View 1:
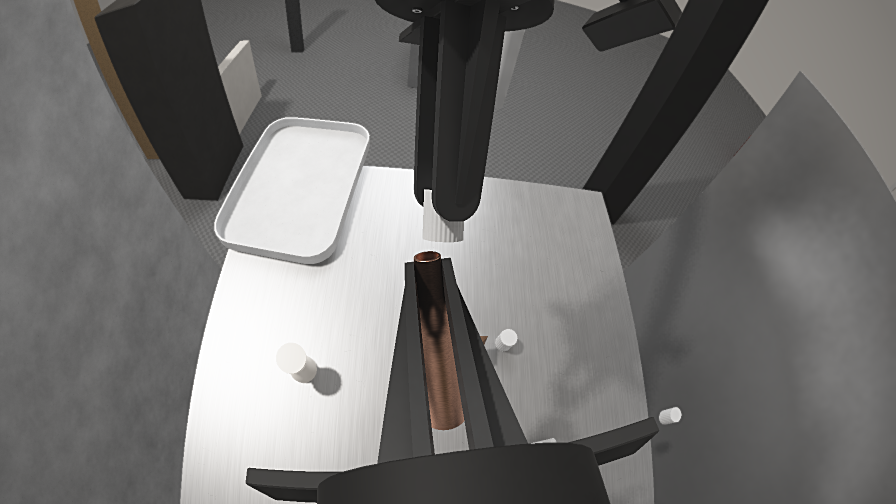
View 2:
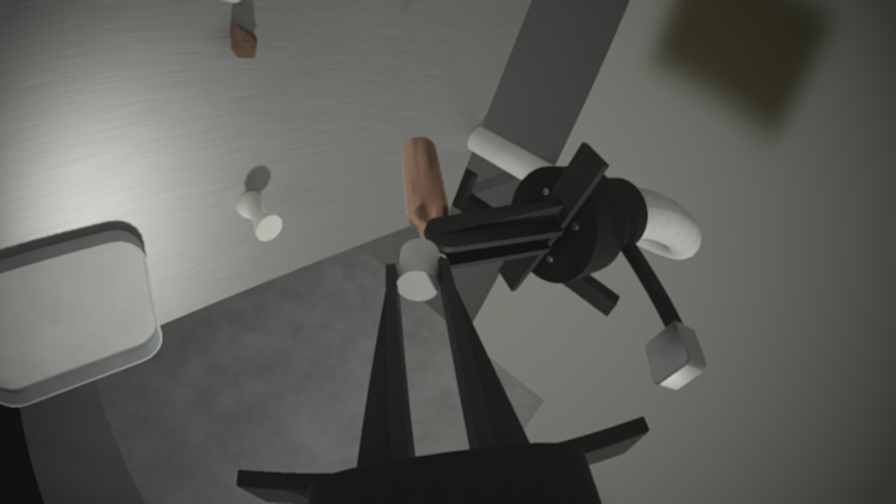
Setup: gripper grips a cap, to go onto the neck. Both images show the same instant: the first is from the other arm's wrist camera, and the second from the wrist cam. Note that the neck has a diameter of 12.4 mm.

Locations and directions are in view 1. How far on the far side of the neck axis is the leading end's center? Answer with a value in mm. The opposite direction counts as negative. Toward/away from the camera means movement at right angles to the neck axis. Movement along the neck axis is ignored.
12
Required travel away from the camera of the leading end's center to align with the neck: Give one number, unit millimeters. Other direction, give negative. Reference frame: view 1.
-12
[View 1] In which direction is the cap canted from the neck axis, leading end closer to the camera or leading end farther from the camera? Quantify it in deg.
closer, 11 degrees
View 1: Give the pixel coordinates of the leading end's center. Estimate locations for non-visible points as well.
x=442, y=239
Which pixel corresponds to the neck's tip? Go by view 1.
x=427, y=256
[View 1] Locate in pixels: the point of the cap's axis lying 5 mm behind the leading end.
x=443, y=228
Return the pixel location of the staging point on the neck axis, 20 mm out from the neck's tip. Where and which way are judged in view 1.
x=422, y=212
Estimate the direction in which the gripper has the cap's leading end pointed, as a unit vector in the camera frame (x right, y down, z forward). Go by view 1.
[-0.04, 0.99, 0.15]
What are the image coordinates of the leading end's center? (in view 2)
x=419, y=253
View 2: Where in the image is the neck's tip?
x=435, y=261
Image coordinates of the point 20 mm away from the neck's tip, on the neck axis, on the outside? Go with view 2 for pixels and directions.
x=440, y=292
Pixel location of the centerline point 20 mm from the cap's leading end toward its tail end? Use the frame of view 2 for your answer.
x=418, y=282
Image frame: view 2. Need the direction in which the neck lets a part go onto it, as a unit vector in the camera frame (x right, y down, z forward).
[-0.15, -0.75, 0.65]
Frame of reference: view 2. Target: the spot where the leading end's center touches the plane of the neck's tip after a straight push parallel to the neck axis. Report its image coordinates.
x=419, y=248
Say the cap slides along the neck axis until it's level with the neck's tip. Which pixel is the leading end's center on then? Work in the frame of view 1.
x=443, y=245
